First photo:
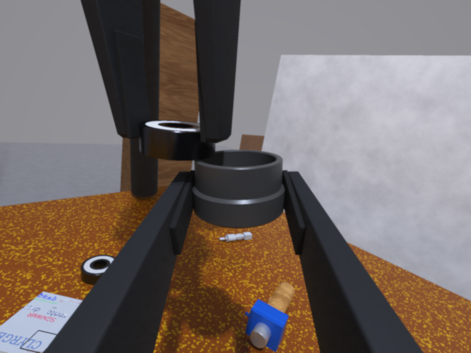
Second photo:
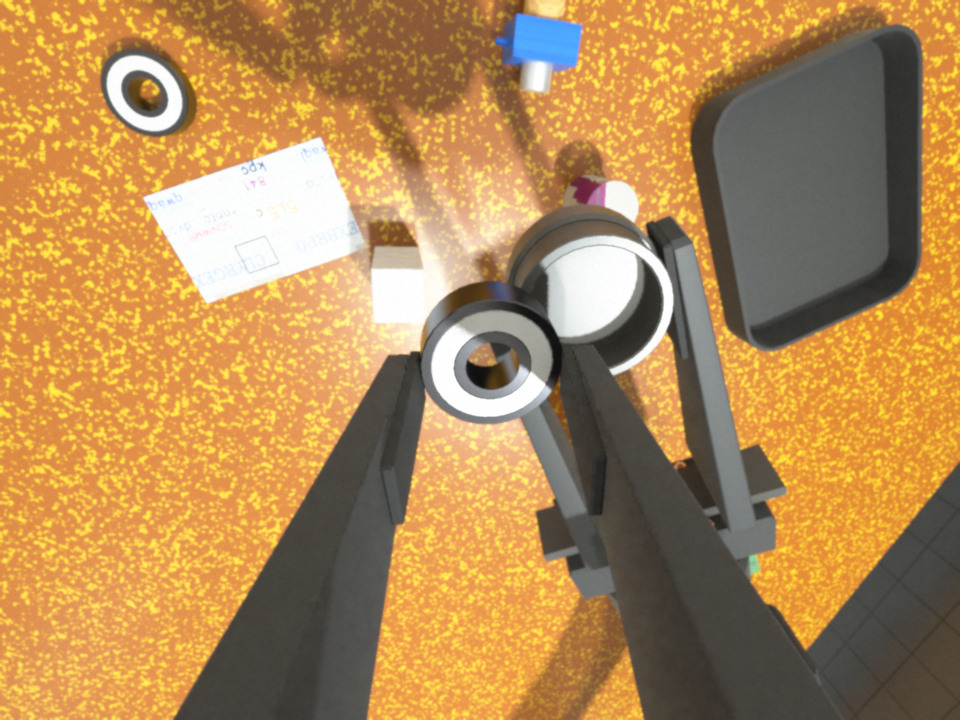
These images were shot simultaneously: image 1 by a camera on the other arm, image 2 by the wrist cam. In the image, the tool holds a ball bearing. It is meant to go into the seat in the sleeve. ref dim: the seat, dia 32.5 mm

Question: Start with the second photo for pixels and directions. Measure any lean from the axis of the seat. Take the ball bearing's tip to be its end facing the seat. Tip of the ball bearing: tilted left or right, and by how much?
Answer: Left by 6°
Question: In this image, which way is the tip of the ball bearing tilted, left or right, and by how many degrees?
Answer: Left, 6 degrees
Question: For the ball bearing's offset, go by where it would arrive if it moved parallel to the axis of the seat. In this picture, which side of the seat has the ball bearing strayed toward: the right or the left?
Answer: It has strayed toward the left.
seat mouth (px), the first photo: x=238, y=157
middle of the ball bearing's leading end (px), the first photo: x=178, y=150
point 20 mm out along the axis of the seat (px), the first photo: x=238, y=109
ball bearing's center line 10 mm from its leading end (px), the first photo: x=179, y=128
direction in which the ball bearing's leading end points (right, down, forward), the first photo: [-0.10, 0.94, 0.33]
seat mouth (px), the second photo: x=594, y=313
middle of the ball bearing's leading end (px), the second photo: x=487, y=344
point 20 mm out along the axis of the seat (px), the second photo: x=612, y=352
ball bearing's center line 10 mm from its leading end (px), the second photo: x=492, y=364
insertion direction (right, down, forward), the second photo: [-0.02, -0.50, 0.86]
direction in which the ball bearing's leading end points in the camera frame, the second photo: [-0.12, -0.49, 0.86]
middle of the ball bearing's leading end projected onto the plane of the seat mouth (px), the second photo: x=487, y=339
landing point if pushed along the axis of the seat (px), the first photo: x=179, y=155
